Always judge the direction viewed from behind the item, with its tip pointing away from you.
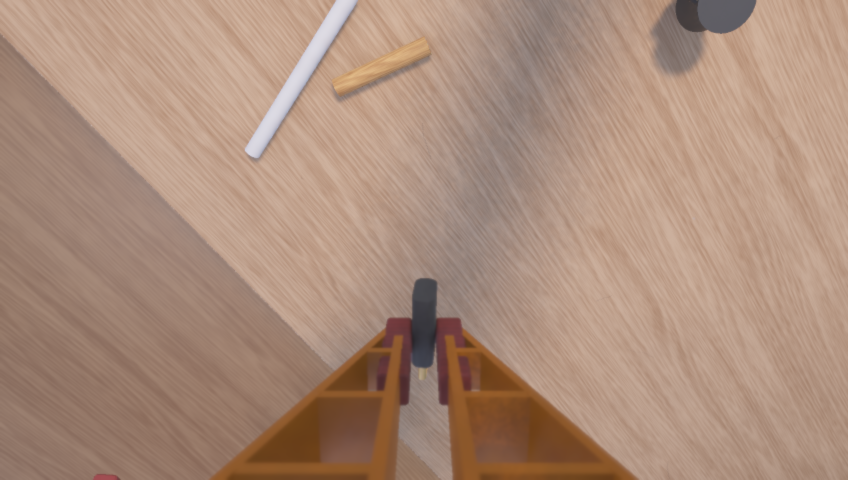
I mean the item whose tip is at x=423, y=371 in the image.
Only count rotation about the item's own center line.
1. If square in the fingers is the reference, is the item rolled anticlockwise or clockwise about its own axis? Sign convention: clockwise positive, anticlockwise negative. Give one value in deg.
6
